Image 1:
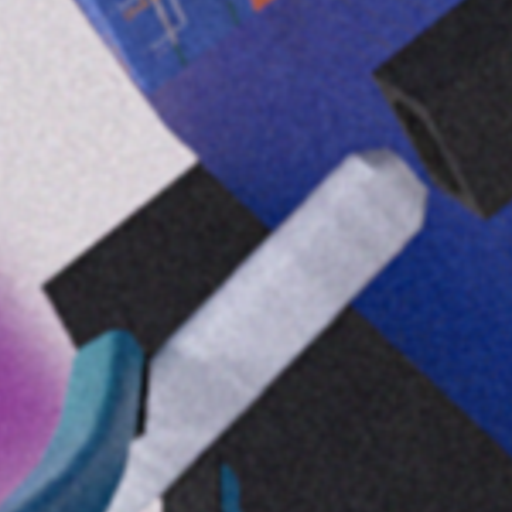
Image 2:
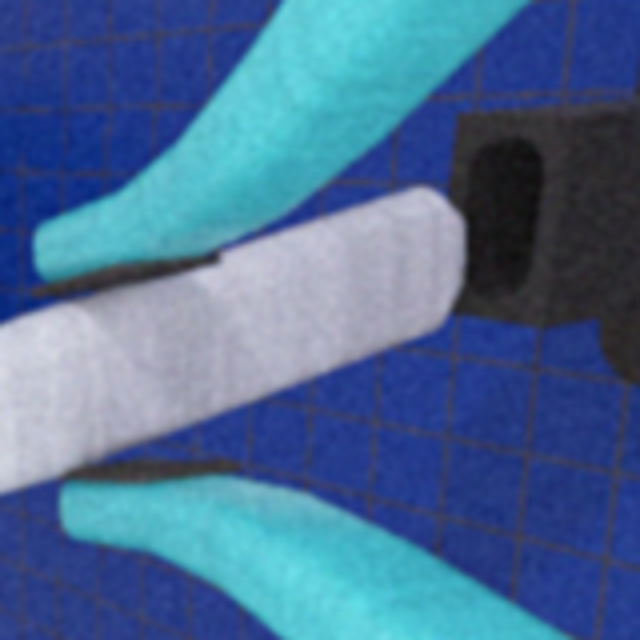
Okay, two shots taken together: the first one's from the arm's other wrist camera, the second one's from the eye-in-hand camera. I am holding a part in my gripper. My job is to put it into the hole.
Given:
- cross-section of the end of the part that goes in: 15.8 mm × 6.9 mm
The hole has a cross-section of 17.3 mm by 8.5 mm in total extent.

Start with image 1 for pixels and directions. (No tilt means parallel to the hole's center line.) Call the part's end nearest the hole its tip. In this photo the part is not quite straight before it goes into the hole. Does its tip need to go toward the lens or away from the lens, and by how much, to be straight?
Away from the lens, 5°
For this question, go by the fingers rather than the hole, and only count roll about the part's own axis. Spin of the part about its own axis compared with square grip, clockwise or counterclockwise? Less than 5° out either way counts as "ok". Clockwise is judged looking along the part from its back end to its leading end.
Clockwise
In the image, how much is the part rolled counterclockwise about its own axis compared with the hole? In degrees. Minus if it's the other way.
-1
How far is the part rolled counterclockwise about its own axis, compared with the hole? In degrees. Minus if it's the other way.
-1
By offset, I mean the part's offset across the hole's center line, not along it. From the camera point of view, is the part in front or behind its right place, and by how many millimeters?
Behind, 5.0 mm
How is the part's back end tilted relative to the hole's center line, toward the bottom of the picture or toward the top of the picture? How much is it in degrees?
7° down
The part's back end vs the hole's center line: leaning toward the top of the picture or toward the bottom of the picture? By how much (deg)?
7° down
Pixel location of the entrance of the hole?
(428, 147)
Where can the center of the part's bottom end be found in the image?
(407, 170)
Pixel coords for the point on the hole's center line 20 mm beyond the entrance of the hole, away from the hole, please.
(311, 242)
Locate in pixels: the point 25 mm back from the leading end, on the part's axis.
(279, 301)
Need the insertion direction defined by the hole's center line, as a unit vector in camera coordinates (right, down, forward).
[0.78, -0.62, 0.08]
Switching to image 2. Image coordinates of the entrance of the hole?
(499, 219)
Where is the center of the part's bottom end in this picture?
(445, 252)
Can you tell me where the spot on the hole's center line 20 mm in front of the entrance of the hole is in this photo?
(368, 237)
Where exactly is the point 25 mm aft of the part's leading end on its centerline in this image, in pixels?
(278, 312)
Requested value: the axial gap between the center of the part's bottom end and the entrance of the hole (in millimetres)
3.0
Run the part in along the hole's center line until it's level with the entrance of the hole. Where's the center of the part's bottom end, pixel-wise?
(464, 249)
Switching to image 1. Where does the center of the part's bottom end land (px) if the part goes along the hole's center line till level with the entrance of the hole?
(424, 156)
